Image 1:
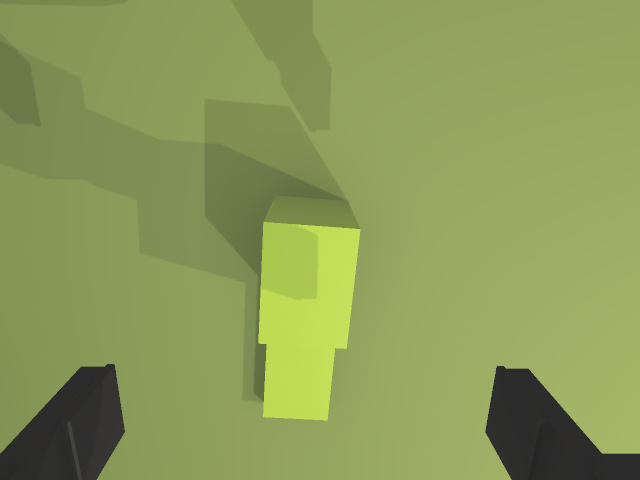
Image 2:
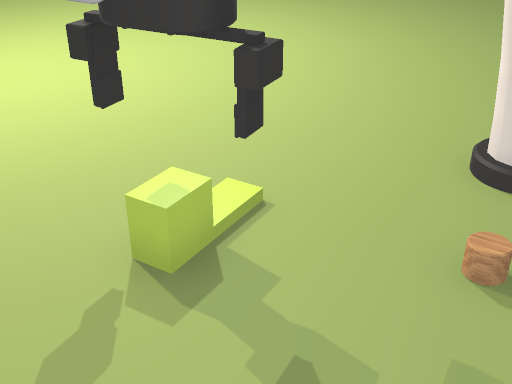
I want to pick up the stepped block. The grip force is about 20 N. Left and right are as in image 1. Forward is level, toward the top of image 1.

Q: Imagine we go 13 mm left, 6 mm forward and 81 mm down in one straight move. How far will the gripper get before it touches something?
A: All the way
